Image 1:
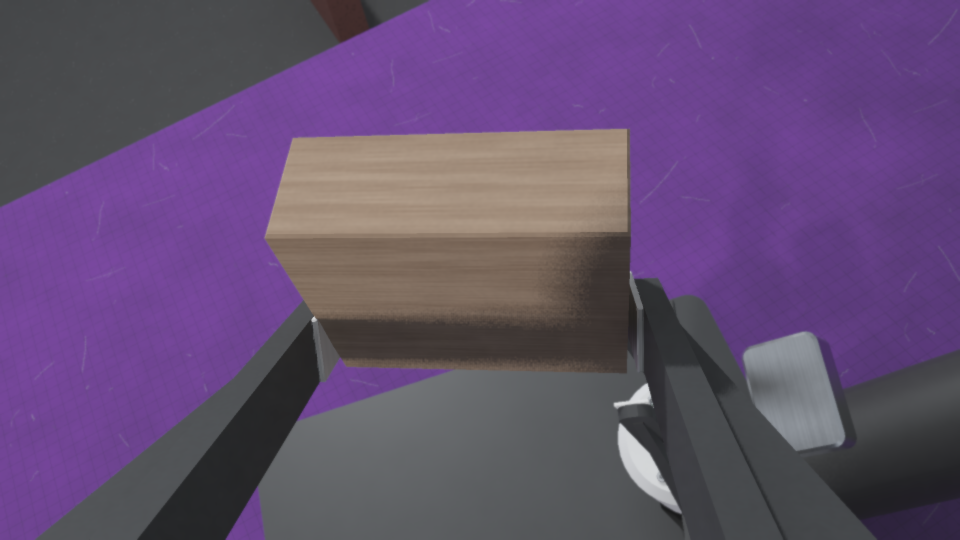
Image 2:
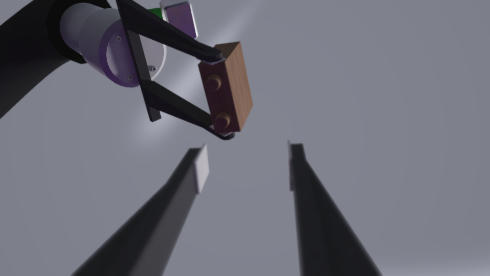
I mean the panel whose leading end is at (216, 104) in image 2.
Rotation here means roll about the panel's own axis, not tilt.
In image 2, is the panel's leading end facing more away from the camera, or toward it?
Toward
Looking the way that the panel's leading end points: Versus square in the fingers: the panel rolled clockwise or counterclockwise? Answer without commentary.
Clockwise
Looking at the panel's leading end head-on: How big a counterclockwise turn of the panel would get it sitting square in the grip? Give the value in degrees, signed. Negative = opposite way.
-4
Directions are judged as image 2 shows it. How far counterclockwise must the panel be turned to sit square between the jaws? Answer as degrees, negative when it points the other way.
-4
